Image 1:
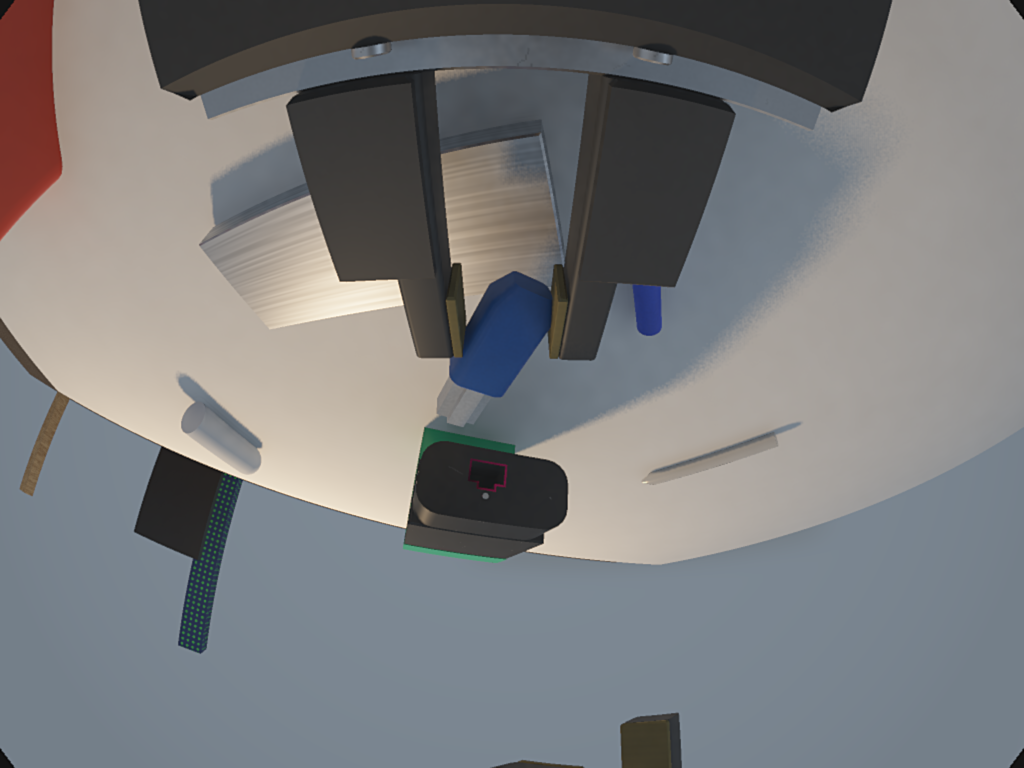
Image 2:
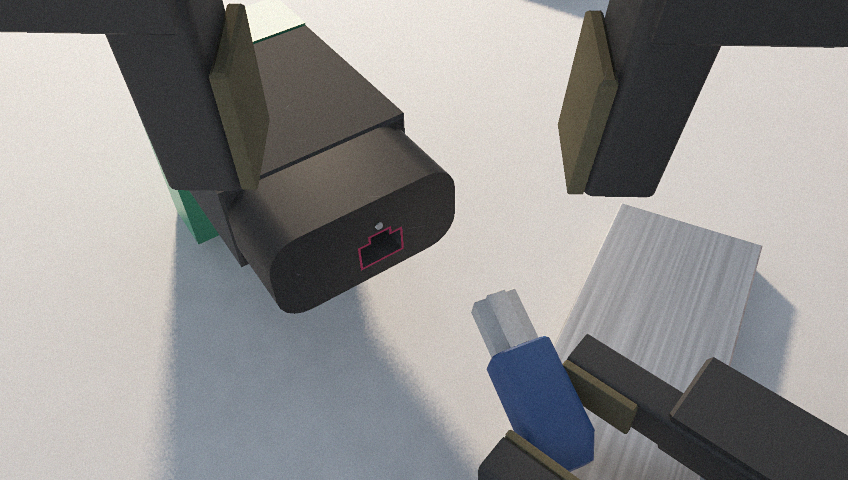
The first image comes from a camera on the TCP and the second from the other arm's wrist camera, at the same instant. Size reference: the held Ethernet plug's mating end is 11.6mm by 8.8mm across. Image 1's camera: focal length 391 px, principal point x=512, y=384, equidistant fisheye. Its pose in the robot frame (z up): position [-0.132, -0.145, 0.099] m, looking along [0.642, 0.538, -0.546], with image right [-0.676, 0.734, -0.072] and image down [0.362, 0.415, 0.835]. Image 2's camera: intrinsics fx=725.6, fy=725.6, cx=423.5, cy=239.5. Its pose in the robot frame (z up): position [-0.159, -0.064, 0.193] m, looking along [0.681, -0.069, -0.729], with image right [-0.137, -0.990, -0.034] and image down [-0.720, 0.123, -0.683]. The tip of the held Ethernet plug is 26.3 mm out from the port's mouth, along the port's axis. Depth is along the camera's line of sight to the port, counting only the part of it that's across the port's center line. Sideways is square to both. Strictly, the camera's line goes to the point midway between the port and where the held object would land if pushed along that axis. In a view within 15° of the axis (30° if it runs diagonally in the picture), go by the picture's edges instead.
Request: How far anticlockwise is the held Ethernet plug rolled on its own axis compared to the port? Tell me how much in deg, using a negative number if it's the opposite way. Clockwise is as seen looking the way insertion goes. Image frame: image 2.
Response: 4

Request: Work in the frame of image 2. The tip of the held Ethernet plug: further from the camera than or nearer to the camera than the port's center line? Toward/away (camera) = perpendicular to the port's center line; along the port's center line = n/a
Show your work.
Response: Image 2: tip at x=492, y=299, port at x=381, y=248
Image 1: tip at x=454, y=411, port at x=487, y=472
Let g be the gap along the axis, d the offset away from image 2's camera, and s the offset to the right in image 2
s ≈ 12.2 mm
In image 2 it looks 29.1 mm out along the axis: 0.8 g + 0.6 d - 0.02 s = 29.1
In image 1 it looks -18.5 mm across the axis (right is positive): -0.8 d - 0.6 s = -18.5
Solving: g = 26.2 mm, d = 14.0 mm
So: further

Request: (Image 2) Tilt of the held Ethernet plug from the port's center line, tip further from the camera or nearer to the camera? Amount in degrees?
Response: nearer, 11°

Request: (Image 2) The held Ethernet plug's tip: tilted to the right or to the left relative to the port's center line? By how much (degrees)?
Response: right, 18°

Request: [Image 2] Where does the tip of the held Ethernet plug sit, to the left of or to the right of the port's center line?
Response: right

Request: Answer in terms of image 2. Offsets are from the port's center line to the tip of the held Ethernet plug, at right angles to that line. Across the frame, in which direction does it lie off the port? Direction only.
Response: right

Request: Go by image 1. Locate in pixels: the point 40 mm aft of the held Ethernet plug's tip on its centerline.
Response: x=520, y=304

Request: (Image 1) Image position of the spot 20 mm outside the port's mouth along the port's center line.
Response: x=502, y=452

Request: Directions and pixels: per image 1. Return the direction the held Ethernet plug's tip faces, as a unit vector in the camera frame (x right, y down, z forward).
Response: [-0.47, 0.68, 0.56]

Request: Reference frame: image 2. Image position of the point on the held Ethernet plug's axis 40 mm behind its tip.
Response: x=560, y=446

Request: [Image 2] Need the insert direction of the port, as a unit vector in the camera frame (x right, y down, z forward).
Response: [-0.56, -0.59, 0.58]

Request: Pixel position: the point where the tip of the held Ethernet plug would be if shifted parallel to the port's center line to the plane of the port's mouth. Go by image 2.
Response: x=434, y=240

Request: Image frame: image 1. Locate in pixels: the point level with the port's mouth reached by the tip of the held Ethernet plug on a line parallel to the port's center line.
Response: x=443, y=444
